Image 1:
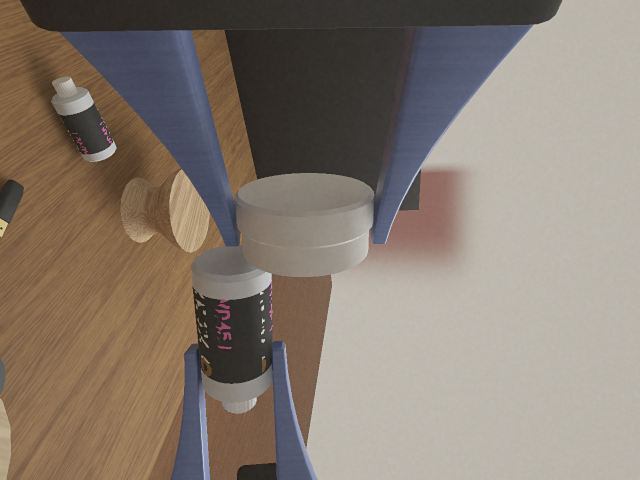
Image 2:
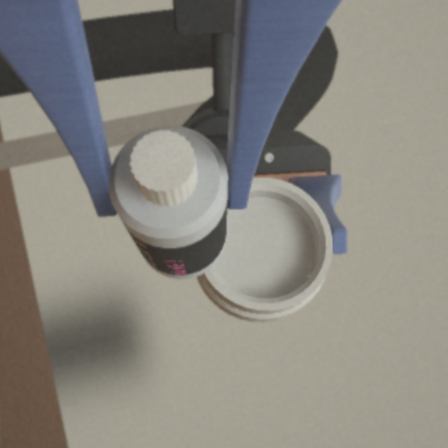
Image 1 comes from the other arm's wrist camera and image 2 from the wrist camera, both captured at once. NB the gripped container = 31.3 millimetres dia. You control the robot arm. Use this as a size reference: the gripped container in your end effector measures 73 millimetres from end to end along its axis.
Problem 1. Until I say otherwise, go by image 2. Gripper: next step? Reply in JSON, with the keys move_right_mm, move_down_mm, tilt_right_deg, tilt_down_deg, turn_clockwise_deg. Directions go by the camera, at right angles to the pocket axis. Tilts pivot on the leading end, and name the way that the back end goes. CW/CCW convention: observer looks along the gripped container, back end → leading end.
{"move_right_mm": 29.5, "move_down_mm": 1.2, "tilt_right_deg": 2, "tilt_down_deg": 0, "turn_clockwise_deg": 0}
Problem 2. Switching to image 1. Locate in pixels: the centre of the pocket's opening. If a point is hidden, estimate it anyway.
(305,247)
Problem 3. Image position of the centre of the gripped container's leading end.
(231,258)
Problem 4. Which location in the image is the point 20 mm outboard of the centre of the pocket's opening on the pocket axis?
(306,291)
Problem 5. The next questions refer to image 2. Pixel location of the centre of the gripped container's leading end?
(182,236)
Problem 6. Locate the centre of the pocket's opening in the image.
(264,241)
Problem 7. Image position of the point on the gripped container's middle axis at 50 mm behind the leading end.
(170,191)
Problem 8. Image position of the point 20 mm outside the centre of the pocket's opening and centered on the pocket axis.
(271,226)
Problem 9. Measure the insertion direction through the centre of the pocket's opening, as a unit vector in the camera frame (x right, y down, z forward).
[0.01, 0.32, 0.95]
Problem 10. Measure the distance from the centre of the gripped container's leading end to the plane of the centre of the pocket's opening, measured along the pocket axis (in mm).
3.0 mm
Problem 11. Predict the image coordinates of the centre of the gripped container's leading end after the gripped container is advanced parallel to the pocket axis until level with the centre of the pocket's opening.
(182,238)
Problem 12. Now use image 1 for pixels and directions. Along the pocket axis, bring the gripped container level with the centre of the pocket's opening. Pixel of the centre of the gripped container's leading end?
(230,252)
